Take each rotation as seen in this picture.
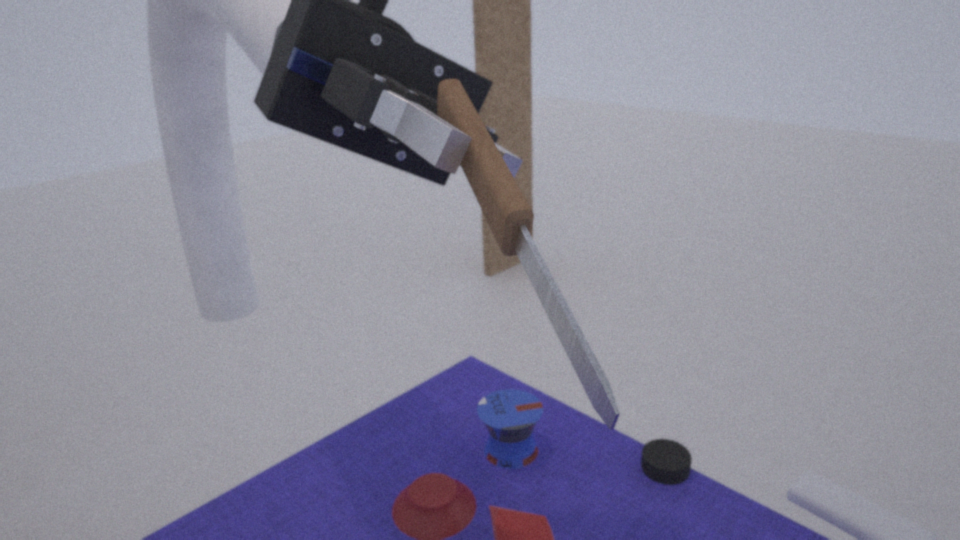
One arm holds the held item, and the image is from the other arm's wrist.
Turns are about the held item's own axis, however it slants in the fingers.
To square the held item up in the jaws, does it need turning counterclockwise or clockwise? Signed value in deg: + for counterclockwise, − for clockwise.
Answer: -31
